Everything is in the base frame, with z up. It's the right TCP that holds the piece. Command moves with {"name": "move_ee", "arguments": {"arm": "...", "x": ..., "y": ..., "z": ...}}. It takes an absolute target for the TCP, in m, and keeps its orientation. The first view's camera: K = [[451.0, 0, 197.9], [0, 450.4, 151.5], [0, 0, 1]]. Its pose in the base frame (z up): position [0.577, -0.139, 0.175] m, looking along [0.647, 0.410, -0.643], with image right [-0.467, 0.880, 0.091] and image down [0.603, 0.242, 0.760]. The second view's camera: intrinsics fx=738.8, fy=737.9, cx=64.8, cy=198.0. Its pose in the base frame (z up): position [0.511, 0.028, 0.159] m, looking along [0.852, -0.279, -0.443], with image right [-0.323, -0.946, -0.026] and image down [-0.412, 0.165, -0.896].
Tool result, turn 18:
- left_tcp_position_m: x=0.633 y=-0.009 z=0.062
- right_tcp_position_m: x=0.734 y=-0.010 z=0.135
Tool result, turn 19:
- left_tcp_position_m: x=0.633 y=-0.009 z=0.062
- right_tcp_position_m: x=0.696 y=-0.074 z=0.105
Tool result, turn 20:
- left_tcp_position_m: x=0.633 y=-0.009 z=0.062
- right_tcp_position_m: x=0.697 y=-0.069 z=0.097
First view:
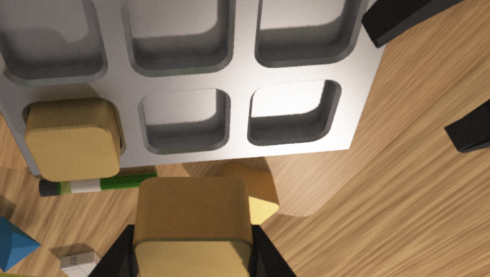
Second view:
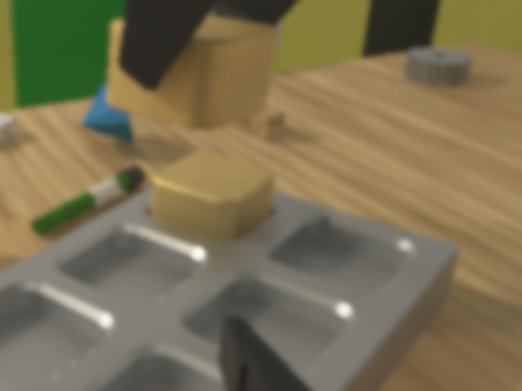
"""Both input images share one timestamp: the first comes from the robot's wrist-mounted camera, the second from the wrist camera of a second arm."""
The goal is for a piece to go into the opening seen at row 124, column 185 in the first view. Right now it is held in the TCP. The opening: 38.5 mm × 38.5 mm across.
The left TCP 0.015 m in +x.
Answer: {"name": "move_ee", "arguments": {"arm": "left", "x": 0.648, "y": -0.009, "z": 0.062}}

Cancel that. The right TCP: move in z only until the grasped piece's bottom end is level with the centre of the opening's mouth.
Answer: {"name": "move_ee", "arguments": {"arm": "right", "x": 0.697, "y": -0.069, "z": 0.038}}
